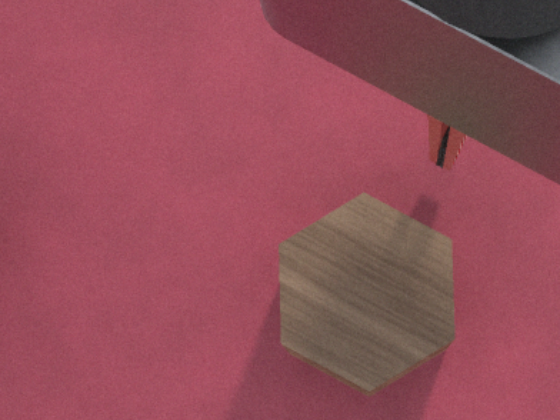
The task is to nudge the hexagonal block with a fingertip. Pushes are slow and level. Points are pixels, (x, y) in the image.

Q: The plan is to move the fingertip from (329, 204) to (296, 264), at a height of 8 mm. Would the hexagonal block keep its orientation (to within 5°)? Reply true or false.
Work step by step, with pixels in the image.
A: In the image, it goes mostly down.
The center of mass is at (366, 299).
The push's line passes left of the center of mass.
Pushing down, left of the center of mass, turns it counterclockwise.
Answer: false
